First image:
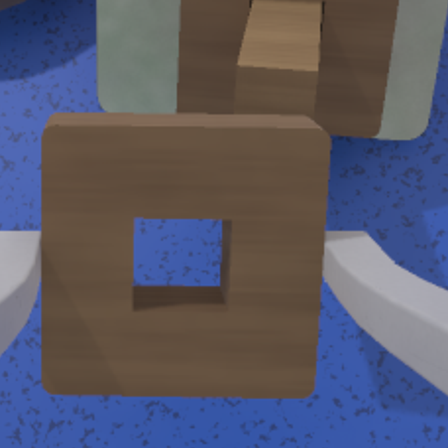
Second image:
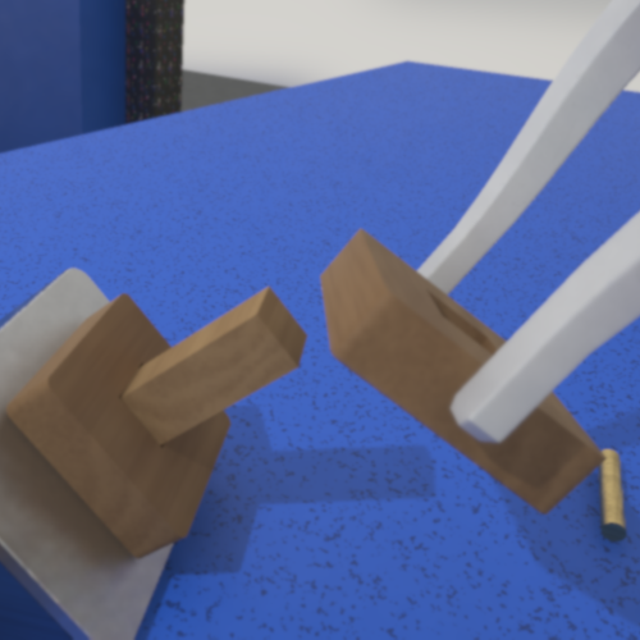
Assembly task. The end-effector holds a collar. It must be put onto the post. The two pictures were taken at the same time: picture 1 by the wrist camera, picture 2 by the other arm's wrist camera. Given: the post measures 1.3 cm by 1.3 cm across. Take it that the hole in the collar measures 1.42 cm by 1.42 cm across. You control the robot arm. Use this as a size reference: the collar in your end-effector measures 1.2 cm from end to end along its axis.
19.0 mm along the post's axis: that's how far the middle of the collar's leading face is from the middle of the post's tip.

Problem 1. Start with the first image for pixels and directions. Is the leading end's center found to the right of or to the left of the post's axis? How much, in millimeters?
left, 10.6 mm

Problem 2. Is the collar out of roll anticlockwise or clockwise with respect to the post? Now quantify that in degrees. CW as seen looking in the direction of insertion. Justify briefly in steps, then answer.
Across its leading end, its midline runs from [46, 240] to [306, 244]
Matched to the post, that would run from [46, 238] to [306, 246]
So it's rolled about 1° anticlockwise
=> anticlockwise, 1°

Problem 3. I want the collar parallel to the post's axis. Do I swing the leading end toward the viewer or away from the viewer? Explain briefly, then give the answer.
Leading end at [176, 242]
10 mm back along its center line: [180, 261]
If it were straight, that would be at [167, 277]
The difference has a component of 16.1 px toward the viewer
At about 5.62 px/mm, that's 16.1 / 5.62 = 2.9 mm
Its rear end leans asin(2.9 / 10) = 17° that way, so its leading end points away from the viewer
=> toward

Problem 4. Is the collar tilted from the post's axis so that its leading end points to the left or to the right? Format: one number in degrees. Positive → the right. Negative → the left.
-9

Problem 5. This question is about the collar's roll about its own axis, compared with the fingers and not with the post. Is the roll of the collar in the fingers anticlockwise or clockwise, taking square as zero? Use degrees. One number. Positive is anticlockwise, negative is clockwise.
-1

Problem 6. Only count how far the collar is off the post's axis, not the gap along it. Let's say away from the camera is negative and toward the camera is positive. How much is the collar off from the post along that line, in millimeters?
-18.1 mm

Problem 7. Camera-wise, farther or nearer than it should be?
Farther

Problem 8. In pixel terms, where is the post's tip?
[274, 105]

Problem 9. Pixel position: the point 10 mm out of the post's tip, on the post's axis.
[270, 130]

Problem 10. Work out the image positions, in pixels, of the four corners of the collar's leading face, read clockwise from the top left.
[46, 111], [314, 115], [299, 366], [46, 362]

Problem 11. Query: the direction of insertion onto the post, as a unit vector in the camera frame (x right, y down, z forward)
[0.21, -0.47, 0.86]

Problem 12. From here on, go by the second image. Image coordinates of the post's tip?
[283, 325]

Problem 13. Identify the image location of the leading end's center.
[417, 380]

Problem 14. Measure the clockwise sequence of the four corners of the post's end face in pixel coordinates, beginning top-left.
[269, 285], [307, 335], [298, 367], [256, 314]

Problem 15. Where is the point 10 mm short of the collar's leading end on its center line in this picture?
[457, 337]

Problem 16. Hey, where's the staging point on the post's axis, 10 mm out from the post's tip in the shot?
[325, 299]

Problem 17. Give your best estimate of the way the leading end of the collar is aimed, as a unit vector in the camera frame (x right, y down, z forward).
[-0.60, 0.75, 0.26]

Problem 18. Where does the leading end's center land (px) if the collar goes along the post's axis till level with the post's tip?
[326, 426]

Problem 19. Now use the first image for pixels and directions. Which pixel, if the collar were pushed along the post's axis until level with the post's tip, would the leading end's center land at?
[191, 186]
